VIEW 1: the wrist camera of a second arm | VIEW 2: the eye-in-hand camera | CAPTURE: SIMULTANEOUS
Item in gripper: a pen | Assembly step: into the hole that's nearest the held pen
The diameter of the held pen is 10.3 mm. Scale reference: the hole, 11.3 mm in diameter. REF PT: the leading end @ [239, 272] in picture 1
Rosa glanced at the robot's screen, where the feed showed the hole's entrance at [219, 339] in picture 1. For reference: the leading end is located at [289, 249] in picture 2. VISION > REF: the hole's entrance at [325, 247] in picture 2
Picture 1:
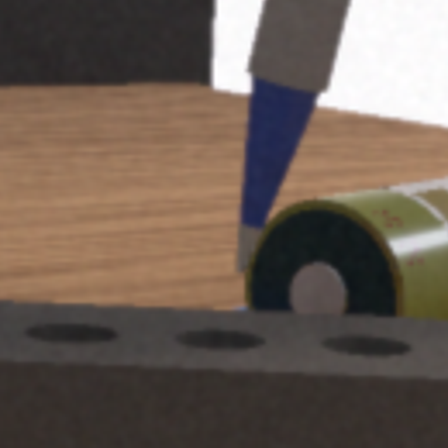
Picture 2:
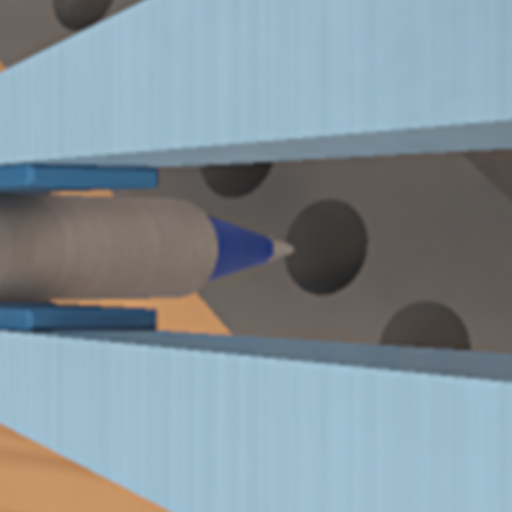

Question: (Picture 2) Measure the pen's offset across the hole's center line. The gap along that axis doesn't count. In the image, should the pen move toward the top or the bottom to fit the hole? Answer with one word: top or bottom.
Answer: top
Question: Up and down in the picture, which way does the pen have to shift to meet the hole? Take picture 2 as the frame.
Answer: Up
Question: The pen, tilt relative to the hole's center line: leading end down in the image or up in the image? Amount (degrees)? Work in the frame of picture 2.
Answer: Up, 7°
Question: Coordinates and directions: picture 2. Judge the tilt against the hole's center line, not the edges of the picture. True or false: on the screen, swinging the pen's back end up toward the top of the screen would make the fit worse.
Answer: False
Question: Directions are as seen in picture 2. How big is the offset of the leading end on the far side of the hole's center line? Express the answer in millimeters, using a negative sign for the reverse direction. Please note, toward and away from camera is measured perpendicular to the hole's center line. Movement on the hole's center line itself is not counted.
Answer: -1.6
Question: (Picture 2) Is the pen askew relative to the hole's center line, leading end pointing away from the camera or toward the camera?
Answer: Away
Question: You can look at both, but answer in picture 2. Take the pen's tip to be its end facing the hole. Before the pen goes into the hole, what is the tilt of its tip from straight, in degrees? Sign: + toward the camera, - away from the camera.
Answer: -9°
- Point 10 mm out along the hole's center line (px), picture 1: [223, 258]
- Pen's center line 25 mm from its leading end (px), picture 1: [289, 72]
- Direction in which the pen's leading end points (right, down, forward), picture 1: [-0.24, 0.95, 0.18]
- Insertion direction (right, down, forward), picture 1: [-0.05, 0.99, 0.16]
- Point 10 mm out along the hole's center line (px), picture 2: [272, 233]
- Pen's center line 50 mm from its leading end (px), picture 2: [22, 247]
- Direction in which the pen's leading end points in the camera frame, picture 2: [0.70, 0.02, 0.72]
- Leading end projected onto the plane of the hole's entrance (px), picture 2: [334, 260]
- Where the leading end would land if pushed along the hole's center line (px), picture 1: [236, 340]
